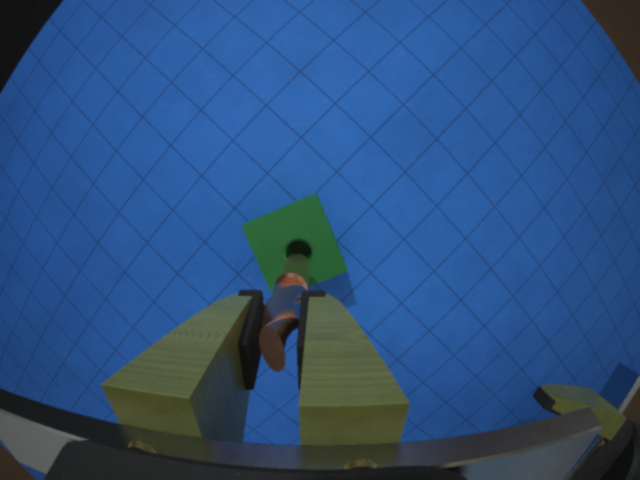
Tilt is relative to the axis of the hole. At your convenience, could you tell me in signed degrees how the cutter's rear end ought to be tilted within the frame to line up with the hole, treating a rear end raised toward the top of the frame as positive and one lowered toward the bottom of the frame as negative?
-2°

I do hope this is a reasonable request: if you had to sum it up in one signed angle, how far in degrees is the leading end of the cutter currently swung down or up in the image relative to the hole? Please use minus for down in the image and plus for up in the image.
-2°

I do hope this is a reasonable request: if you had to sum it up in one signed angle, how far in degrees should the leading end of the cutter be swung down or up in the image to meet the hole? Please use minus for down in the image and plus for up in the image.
+2°

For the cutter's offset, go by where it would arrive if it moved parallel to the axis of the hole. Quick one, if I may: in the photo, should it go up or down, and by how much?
Up, 3.6 mm
